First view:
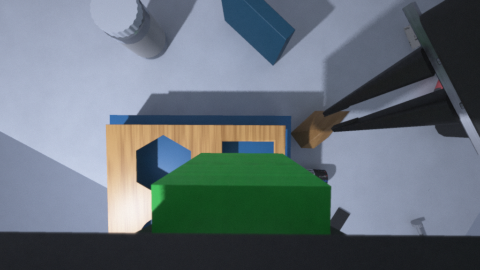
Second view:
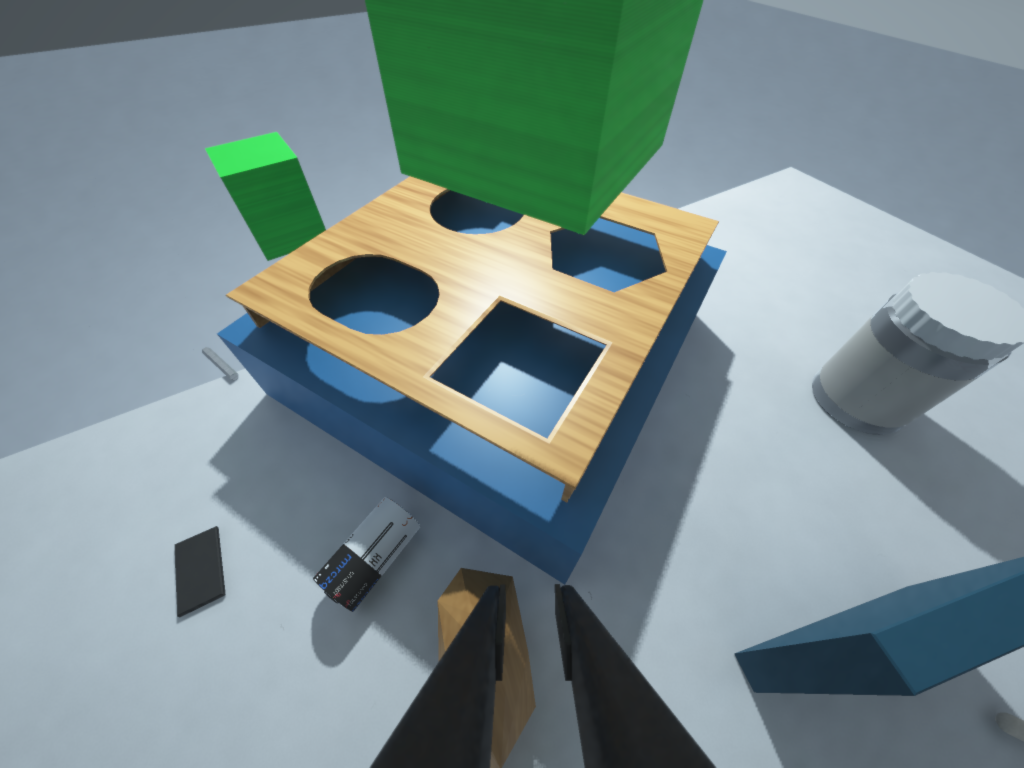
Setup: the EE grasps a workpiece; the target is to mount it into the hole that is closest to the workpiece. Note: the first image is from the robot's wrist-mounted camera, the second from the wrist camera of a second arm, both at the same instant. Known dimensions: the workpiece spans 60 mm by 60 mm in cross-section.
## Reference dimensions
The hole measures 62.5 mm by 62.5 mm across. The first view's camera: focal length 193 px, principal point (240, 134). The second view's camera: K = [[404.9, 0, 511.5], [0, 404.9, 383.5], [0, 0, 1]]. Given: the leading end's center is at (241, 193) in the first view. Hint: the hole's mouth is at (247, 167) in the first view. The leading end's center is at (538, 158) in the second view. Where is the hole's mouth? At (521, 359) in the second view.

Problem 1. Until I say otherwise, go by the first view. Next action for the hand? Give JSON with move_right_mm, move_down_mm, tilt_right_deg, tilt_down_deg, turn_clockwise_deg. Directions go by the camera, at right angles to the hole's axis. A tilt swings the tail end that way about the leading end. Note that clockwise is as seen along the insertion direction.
{"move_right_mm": 7.0, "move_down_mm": -0.4, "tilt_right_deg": 0, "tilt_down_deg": 0, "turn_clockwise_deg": 0}
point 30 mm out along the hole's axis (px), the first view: (248, 173)
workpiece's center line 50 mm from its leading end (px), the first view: (240, 228)
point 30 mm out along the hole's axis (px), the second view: (522, 312)
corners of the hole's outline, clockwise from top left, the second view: (500, 298), (607, 343), (547, 437), (428, 375)
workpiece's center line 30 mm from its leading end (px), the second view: (545, 35)
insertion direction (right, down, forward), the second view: [-0.01, 0.60, 0.80]
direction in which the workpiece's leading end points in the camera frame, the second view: [-0.01, 0.60, 0.80]
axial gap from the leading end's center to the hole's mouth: 89.3 mm
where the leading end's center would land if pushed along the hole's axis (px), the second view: (527, 349)
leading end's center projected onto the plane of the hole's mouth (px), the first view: (241, 167)
